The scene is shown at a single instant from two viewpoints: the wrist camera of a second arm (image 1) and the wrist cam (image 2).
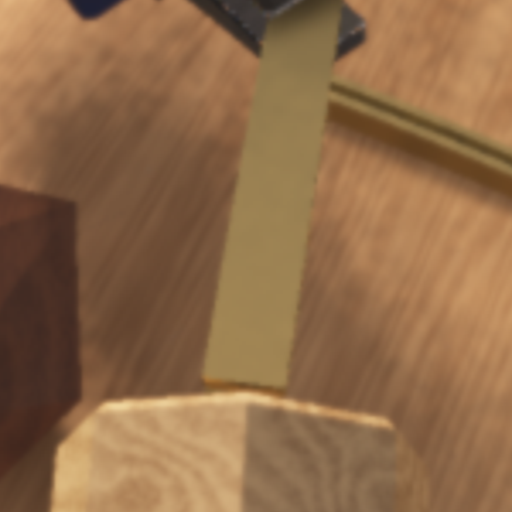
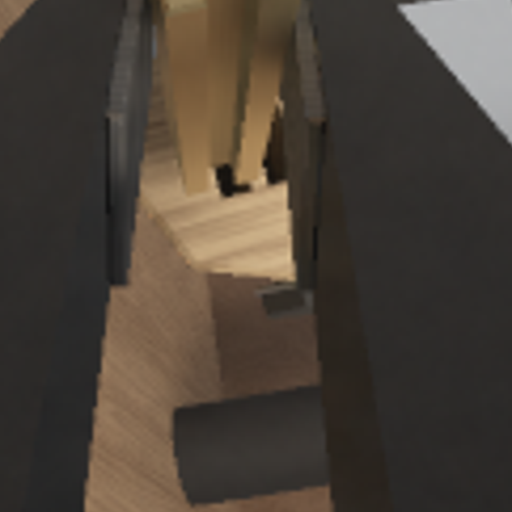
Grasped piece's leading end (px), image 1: (243, 398)
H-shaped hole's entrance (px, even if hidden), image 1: (238, 453)
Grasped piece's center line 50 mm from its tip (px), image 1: (298, 63)
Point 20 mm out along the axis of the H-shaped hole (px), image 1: (248, 291)
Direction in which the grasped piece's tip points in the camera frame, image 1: [-0.14, 0.96, -0.23]
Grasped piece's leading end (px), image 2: (213, 153)
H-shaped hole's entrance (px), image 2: (249, 150)
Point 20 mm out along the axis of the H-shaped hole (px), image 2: (257, 135)
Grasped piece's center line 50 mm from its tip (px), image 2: (215, 58)
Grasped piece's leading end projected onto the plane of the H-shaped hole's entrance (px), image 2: (211, 158)
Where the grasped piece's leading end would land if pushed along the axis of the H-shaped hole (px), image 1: (239, 465)
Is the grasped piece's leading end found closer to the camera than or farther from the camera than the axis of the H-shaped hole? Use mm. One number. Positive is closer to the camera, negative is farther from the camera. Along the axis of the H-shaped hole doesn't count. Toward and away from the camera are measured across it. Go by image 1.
-5.3
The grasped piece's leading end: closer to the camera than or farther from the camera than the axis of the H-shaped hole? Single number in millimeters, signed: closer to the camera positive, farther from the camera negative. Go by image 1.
-5.3
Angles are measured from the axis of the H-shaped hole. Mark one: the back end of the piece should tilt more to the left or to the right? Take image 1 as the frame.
left
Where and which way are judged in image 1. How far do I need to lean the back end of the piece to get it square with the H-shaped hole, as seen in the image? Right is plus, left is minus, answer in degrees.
-5°
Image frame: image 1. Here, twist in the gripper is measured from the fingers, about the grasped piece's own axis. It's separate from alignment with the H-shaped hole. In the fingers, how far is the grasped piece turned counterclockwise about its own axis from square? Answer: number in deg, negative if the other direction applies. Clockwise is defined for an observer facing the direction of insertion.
15
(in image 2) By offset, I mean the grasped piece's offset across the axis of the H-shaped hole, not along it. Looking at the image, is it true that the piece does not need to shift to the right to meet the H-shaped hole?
No
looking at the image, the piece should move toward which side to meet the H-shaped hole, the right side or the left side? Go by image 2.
the right side
